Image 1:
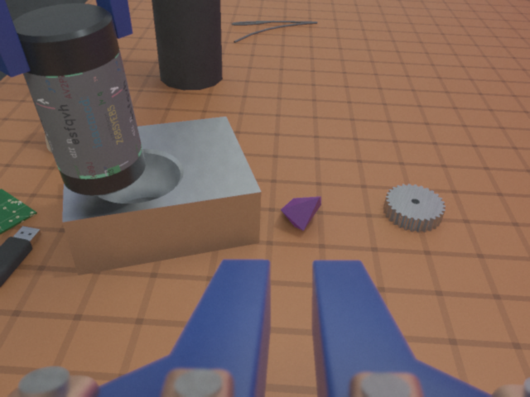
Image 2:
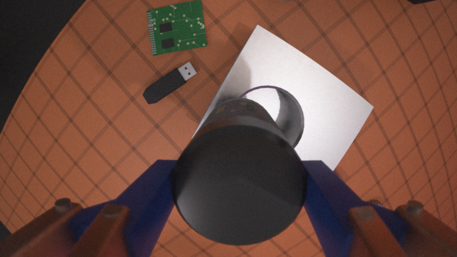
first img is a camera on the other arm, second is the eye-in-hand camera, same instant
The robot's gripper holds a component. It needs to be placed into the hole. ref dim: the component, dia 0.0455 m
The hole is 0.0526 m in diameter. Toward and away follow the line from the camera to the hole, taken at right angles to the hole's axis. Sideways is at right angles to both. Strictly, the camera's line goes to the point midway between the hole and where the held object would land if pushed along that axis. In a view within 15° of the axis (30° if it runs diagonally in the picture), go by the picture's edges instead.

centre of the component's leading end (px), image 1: [105, 172]
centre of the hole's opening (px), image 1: [136, 174]
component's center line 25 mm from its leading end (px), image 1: [94, 135]
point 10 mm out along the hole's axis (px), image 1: [134, 160]
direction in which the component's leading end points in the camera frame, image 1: [0.03, 0.77, 0.64]
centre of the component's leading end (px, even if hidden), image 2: [239, 131]
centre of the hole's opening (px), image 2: [266, 125]
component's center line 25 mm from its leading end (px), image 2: [239, 142]
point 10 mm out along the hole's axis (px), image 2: [269, 128]
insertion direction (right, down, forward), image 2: [-0.01, -0.27, 0.96]
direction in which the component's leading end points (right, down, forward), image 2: [0.05, -0.23, 0.97]
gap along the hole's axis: 11.7 mm
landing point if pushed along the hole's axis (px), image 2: [238, 127]
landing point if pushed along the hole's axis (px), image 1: [108, 189]
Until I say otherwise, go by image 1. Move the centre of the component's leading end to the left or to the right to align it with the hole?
right
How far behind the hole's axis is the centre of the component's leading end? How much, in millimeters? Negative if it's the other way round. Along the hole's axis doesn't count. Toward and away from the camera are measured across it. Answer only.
-10.8
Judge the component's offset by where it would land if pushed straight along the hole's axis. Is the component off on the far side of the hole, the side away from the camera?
No
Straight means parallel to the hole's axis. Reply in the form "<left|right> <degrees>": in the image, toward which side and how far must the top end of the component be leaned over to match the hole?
right 4
